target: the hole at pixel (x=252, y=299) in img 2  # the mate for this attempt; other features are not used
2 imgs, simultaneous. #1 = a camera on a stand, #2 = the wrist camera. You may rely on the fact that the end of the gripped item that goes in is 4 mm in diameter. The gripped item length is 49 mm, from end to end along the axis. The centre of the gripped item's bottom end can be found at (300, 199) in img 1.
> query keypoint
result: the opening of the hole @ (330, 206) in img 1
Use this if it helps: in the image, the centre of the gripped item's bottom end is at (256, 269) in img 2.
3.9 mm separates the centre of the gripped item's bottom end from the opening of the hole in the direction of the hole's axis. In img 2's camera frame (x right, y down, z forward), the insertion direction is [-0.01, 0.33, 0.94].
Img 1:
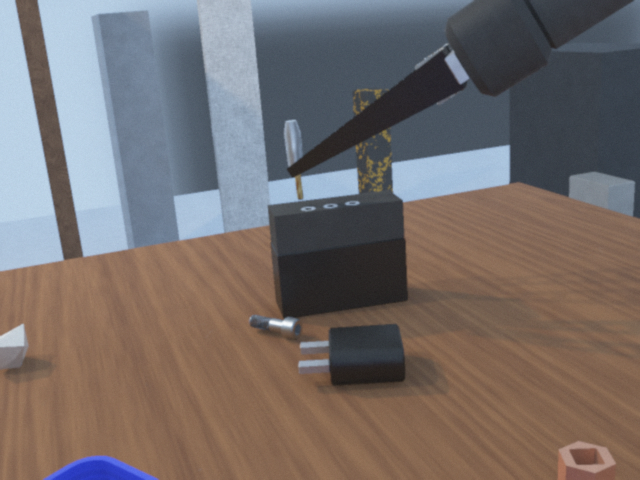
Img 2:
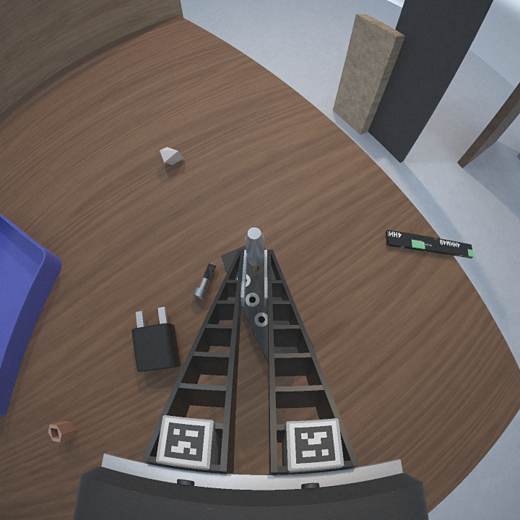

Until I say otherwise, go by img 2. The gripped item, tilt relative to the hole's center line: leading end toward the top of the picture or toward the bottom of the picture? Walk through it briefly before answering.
Leading end at (256, 269)
30 mm back along its center line: (255, 249)
If it were straight, that would be at (255, 251)
The difference has a component of 2.3 px toward the top of the picture
At about 1.73 px/mm, that's 2.3 / 1.73 = 1.3 mm
Its upper end leans asin(1.3 / 30) = 2° that way, so its leading end points toward the bottom of the picture
Answer: Down
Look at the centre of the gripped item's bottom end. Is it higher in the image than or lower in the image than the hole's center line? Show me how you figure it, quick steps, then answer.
Leading end at (256, 269), hole at (252, 299)
Gap along the axis ≈ 3.9 mm
Pushed straight in, it lands at (256, 270)
Its miss has a component of 28.9 px toward the top of the picture
Scale that way ≈ 1.51 px/mm
Offset = 28.9 / 1.51 = 19.1 mm
Answer: Higher
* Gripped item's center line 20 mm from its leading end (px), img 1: (296, 167)
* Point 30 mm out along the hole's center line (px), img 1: (327, 157)
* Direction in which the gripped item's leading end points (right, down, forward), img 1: [0.12, 0.95, 0.29]
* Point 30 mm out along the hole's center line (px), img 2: (250, 288)
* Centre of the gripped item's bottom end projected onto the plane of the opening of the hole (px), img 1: (301, 205)
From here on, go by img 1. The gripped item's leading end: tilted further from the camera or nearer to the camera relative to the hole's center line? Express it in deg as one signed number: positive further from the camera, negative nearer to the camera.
-1
